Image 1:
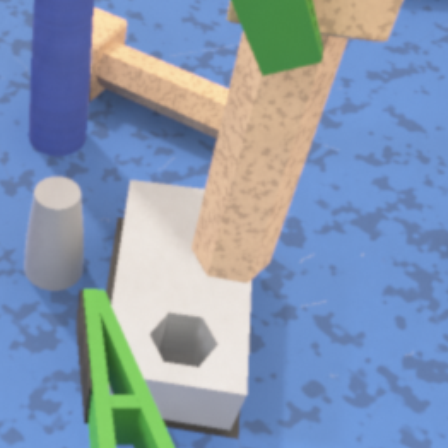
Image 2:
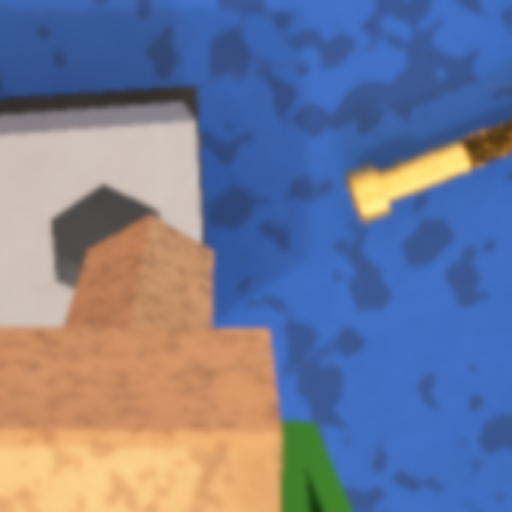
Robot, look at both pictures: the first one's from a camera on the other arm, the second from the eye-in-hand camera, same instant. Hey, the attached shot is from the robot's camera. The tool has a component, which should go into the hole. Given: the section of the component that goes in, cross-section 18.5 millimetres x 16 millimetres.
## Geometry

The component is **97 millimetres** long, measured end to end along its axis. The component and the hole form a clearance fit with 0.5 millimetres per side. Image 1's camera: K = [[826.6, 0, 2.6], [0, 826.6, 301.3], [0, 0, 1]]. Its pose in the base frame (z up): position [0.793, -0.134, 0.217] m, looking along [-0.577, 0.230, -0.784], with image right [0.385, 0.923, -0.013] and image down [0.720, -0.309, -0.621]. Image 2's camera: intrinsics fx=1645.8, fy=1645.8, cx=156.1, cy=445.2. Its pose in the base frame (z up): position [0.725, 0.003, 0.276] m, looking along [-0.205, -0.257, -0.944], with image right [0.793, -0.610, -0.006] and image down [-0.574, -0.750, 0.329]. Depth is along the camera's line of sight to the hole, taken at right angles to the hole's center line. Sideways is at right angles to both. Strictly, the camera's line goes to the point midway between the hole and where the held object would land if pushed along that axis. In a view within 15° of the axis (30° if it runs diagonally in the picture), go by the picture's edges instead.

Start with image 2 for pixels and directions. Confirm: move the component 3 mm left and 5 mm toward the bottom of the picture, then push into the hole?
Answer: Not yet. Tilt the component's back end 6 deg right, pivoting on its leading end. Roll it 3 deg counterclockwise, as seen from its back end. Then make that move, and slide it straight in.
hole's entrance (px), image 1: [183, 339]
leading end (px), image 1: [229, 256]
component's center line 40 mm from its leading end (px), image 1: [269, 120]
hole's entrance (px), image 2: [107, 246]
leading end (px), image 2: [150, 284]
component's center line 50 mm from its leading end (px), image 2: [132, 404]
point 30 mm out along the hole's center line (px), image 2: [118, 291]
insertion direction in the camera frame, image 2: [-0.08, -0.32, 0.94]
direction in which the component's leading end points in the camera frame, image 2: [0.03, -0.33, 0.94]
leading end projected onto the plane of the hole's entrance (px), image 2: [129, 216]
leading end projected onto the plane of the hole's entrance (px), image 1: [197, 352]
